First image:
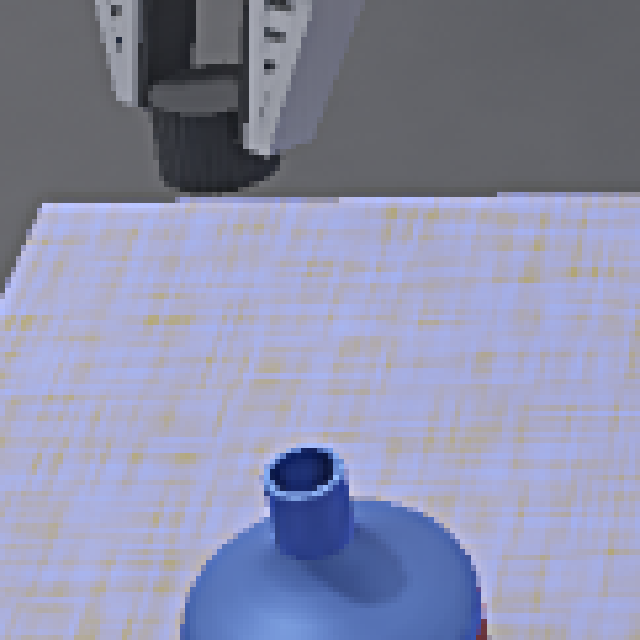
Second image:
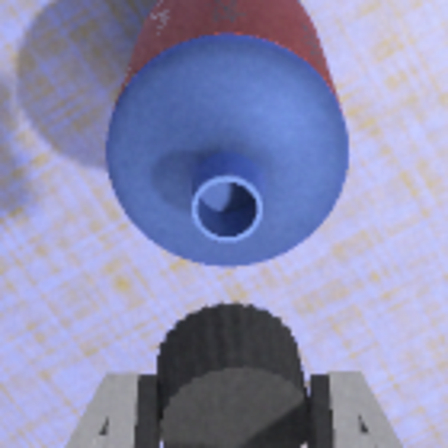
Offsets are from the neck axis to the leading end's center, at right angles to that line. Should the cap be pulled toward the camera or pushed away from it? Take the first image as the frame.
pushed
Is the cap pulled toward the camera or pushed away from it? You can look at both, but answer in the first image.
pulled
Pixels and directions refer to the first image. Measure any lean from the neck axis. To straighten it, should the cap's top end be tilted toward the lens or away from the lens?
Toward the lens, 9 degrees.
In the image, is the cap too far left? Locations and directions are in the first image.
Yes
